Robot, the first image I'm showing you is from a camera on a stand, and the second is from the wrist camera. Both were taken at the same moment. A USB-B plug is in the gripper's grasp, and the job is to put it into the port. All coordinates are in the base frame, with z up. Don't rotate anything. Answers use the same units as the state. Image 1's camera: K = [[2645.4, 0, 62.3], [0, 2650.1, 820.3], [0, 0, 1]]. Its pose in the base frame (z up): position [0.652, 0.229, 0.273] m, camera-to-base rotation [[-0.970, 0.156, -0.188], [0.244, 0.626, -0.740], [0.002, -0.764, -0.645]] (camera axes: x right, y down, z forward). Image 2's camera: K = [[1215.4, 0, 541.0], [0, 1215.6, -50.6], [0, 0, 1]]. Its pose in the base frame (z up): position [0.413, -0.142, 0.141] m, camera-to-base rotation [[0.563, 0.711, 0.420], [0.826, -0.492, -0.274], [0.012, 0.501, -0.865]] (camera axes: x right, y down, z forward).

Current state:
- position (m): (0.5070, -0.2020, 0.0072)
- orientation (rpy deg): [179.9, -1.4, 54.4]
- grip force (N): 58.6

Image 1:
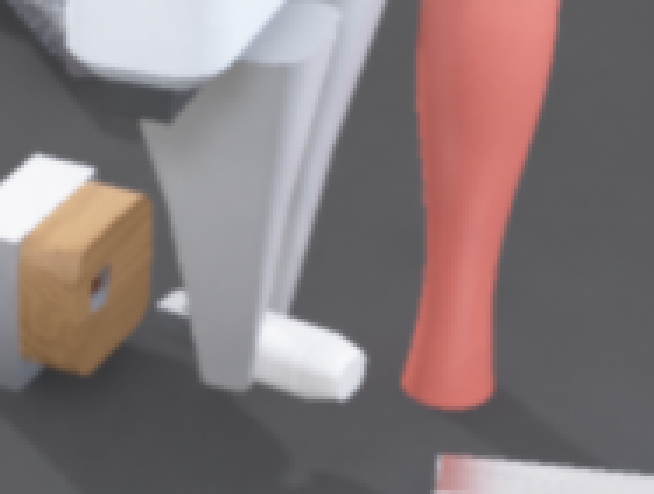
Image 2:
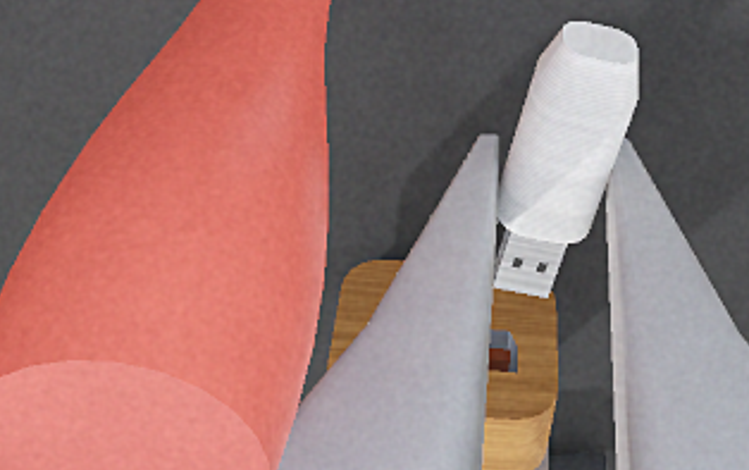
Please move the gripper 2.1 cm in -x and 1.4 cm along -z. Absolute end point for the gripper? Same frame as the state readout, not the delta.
(0.4860, -0.2020, -0.0068)
